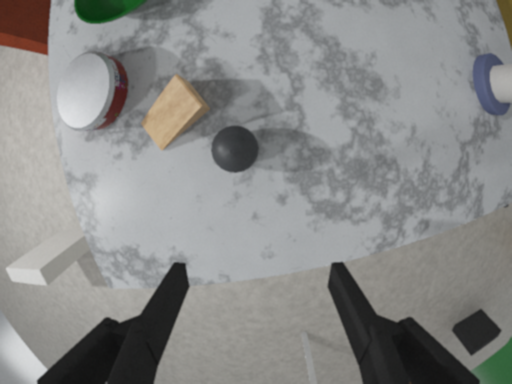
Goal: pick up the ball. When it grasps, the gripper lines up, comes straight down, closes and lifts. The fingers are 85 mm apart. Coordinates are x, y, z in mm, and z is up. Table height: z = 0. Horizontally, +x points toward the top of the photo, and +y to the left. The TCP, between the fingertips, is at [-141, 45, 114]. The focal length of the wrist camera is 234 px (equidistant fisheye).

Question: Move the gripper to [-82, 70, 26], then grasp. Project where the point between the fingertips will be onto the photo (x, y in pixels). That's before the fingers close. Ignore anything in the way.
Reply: [230, 156]

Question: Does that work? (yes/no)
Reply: yes

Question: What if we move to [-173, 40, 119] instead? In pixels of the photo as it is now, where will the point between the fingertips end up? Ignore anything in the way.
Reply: [265, 321]

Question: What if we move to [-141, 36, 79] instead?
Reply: [272, 249]

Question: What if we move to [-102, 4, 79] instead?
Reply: [320, 197]

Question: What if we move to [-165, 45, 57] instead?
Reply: [258, 261]

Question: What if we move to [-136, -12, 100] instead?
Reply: [345, 255]

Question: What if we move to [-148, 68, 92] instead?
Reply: [224, 267]

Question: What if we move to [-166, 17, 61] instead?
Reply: [291, 264]
